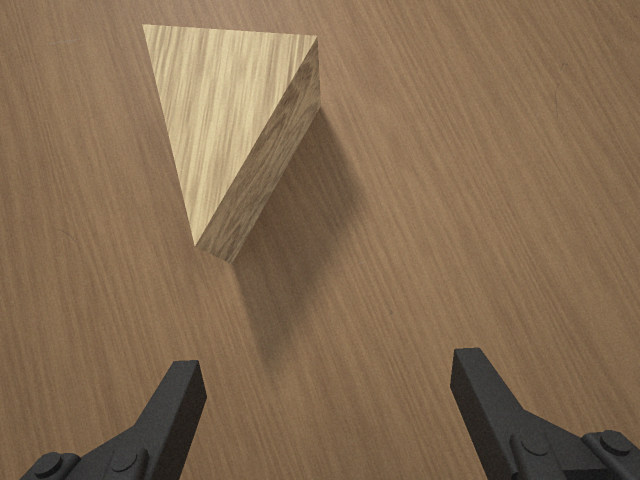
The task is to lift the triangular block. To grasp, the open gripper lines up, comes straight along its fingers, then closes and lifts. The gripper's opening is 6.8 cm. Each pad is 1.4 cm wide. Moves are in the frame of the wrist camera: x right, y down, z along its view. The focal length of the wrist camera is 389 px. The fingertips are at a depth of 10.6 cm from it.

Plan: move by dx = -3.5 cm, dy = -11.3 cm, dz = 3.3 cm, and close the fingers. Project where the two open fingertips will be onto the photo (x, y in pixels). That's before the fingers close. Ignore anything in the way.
(134, 31) and (322, 19)

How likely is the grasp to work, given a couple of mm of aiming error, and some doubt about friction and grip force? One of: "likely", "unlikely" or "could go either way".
could go either way

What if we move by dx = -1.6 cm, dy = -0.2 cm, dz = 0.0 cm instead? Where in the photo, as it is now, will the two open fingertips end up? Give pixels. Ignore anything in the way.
(145, 371) and (393, 361)

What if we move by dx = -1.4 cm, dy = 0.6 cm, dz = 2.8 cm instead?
(187, 366) and (383, 357)
